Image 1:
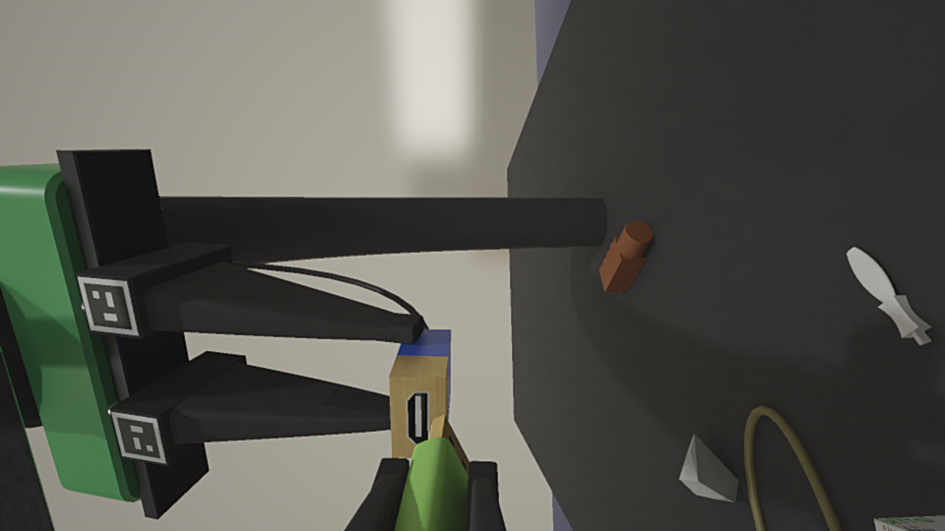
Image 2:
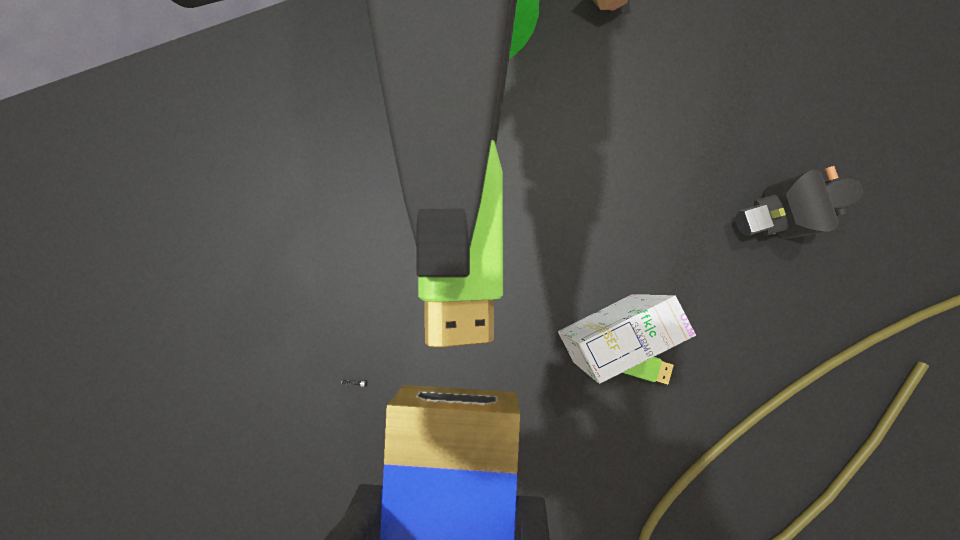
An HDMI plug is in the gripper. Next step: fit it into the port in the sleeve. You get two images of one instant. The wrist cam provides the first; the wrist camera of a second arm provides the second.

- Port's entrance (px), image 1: (417, 418)
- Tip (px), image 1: (449, 443)
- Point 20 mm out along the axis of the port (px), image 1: (405, 483)
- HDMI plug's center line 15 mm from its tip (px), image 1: (443, 495)
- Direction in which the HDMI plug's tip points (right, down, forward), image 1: [0.02, -0.23, 0.97]
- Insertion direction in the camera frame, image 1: [0.00, -0.28, 0.96]
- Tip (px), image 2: (461, 343)
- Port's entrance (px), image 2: (456, 398)
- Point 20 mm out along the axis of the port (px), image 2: (462, 289)
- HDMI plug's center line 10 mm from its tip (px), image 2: (461, 293)
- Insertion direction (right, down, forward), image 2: [-0.05, 1.00, 0.00]
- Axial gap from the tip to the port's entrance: 9 mm
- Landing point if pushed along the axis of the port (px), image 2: (459, 386)
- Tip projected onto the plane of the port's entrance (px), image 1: (451, 418)
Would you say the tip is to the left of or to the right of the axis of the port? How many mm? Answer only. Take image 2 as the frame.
0 mm
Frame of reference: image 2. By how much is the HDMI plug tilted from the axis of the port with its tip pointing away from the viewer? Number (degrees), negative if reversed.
1
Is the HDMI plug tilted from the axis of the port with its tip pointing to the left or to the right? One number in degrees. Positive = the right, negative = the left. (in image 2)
3
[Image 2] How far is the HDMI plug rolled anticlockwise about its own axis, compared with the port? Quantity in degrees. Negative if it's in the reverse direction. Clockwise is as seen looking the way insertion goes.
26
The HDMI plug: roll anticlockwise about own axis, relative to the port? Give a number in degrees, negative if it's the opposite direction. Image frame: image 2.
26
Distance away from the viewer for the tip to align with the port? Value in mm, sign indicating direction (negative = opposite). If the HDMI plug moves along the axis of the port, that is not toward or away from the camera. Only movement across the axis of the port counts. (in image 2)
-8
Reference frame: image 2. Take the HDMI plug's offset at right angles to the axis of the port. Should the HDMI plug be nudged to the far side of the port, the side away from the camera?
No
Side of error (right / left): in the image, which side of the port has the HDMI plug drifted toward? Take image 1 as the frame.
Right
